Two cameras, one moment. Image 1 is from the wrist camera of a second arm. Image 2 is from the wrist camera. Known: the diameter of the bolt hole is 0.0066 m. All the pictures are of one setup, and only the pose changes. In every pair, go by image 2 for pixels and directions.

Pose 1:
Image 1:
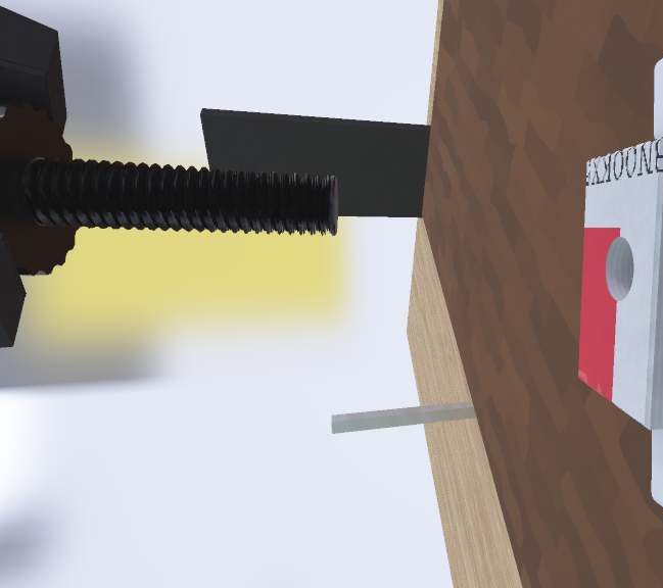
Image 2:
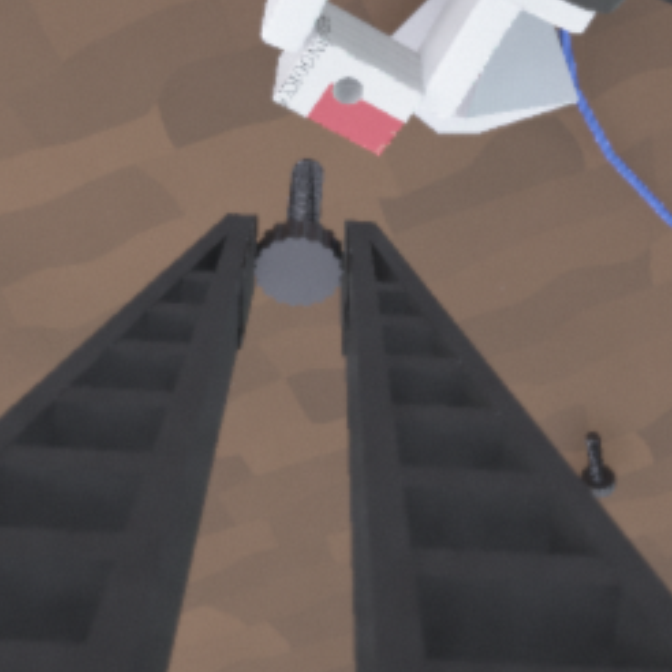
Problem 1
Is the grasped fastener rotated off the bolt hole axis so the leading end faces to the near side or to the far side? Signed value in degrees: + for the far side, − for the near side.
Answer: 0
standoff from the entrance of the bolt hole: 27.7 mm

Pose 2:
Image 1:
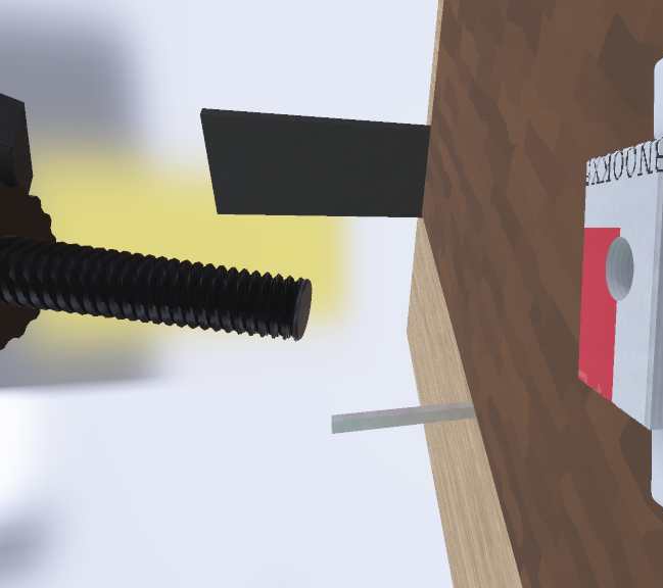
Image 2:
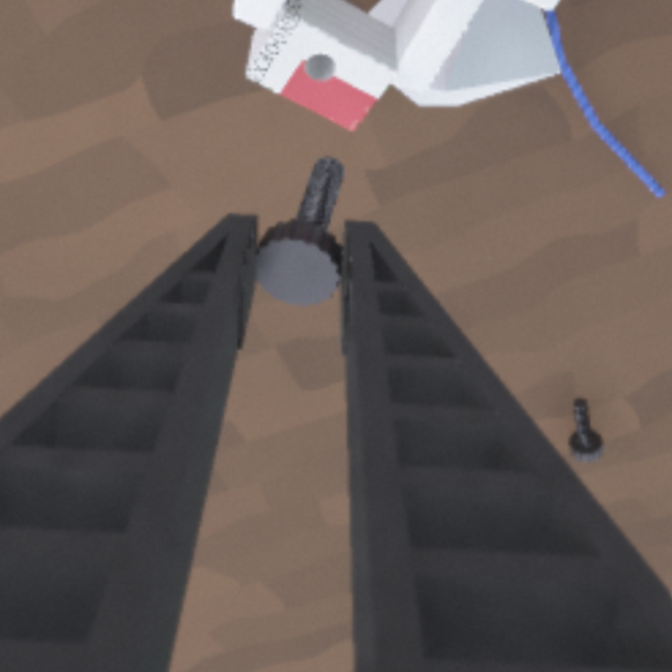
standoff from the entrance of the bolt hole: 30.3 mm

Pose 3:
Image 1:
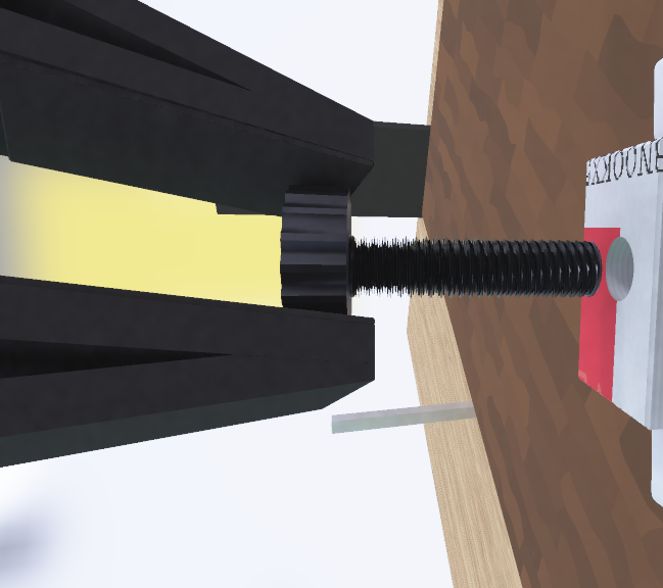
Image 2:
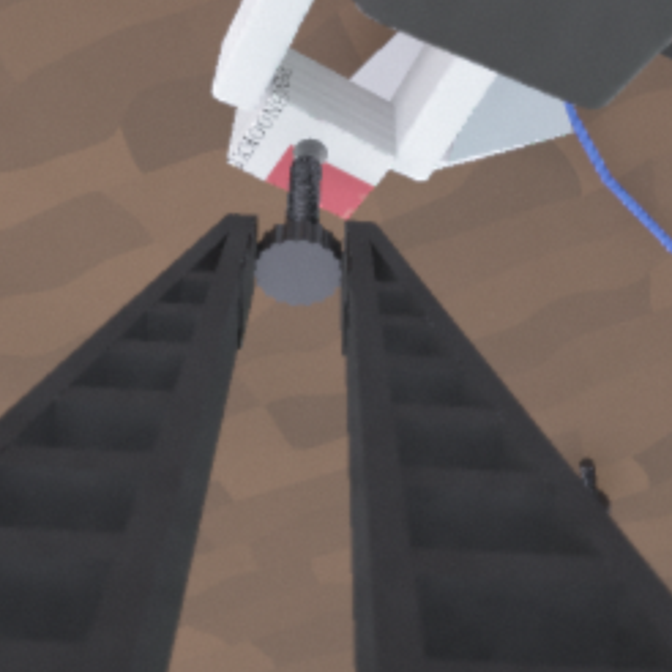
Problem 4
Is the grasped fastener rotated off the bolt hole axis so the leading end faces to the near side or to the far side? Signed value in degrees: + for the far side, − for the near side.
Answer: 0
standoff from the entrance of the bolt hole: 2.4 mm

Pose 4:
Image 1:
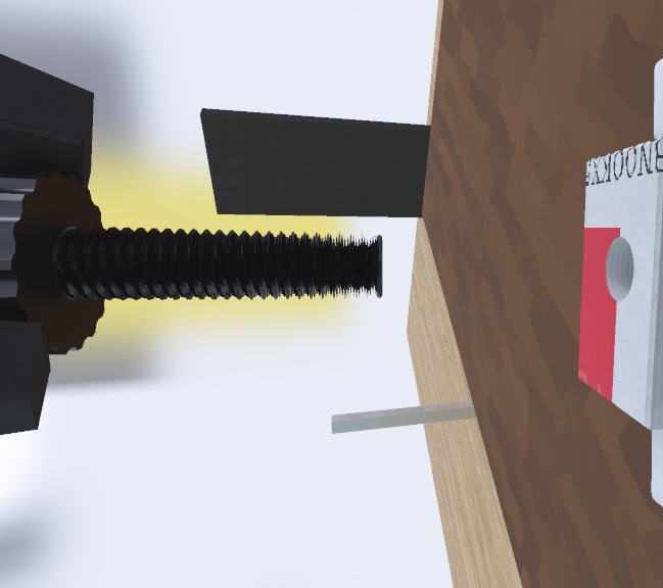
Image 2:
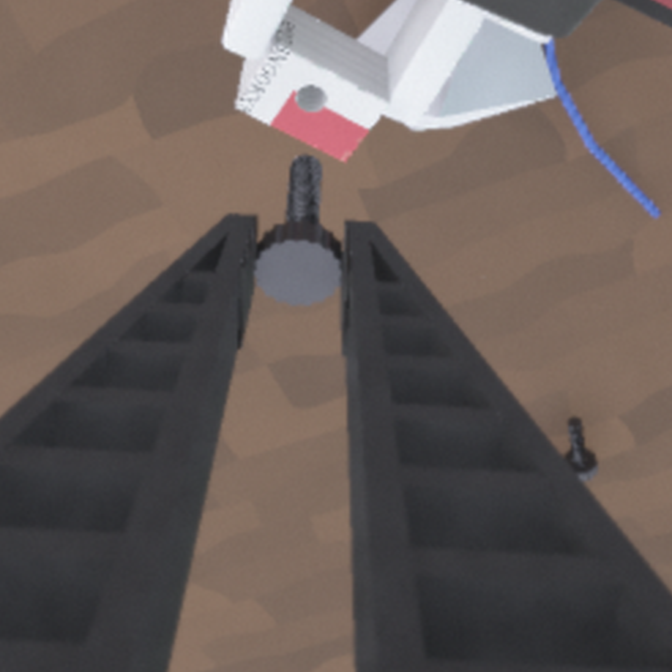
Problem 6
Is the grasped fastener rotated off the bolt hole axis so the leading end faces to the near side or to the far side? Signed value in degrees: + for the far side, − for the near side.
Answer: 0
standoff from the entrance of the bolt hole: 23.5 mm

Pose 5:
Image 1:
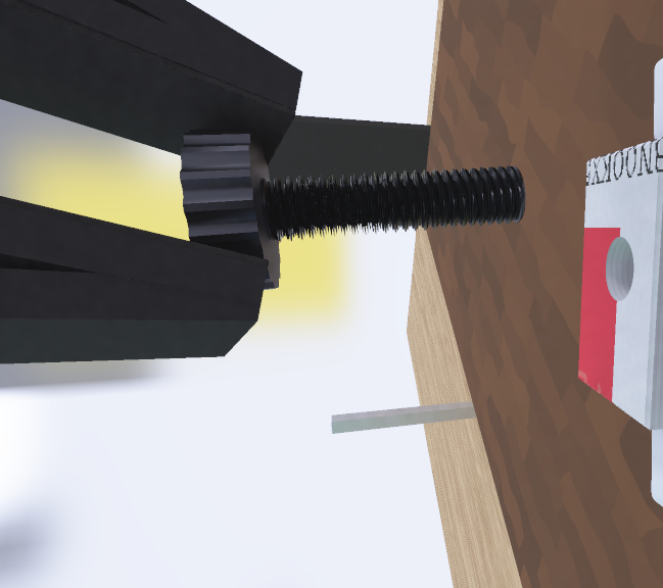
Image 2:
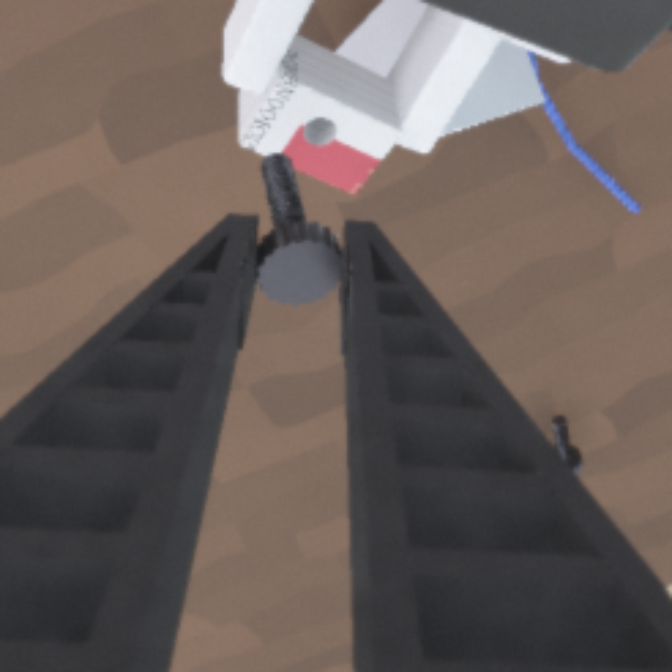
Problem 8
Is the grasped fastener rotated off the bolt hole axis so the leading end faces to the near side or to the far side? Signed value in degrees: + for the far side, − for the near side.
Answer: -1
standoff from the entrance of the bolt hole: 9.8 mm
